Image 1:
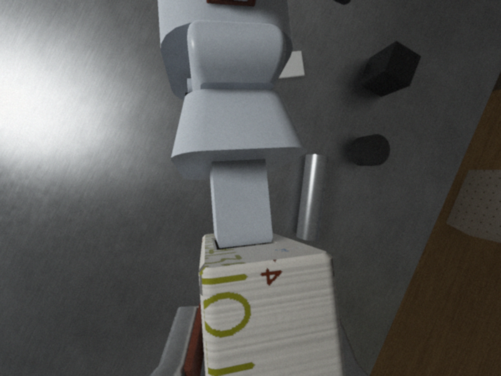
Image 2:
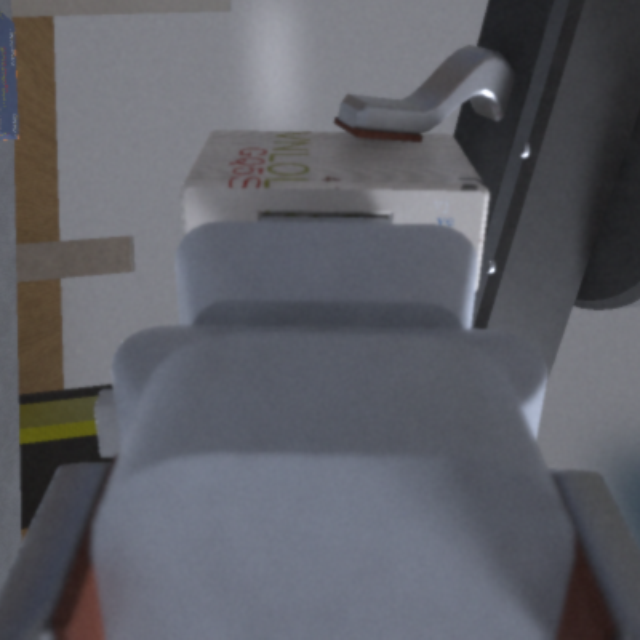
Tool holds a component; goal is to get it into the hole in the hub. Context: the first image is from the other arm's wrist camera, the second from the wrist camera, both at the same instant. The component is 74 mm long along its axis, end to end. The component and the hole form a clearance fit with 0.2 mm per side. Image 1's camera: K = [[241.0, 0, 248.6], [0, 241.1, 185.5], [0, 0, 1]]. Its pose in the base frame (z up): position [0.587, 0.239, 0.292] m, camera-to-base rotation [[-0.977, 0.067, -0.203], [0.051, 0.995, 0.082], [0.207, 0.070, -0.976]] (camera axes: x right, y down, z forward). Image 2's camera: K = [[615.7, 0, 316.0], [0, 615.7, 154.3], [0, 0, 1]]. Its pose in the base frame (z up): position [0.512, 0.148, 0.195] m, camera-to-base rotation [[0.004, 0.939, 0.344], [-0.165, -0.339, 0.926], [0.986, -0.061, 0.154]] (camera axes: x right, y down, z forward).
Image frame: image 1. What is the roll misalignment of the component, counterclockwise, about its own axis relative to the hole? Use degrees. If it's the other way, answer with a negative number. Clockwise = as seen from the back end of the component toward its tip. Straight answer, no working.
0.0

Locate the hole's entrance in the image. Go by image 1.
(239, 239)

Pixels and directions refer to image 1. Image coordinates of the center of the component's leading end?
(239, 239)

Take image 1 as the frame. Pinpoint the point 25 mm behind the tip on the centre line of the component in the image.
(233, 163)

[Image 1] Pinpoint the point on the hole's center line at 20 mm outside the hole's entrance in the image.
(234, 178)

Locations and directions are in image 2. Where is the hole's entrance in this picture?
(324, 247)

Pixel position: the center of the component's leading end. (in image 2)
(324, 247)

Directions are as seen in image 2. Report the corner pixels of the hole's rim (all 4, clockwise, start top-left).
(261, 213), (389, 215), (385, 280), (262, 278)

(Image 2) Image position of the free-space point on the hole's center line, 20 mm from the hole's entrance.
(325, 300)

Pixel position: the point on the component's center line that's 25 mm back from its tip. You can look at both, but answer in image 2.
(325, 317)

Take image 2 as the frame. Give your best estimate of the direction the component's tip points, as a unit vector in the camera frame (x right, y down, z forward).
[0.00, -0.35, 0.94]

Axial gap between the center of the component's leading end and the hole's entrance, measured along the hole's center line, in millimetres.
0.2 mm

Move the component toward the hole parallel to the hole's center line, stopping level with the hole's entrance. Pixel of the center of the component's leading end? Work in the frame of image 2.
(324, 247)

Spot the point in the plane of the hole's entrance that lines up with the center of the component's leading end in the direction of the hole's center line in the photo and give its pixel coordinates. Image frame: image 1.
(239, 239)
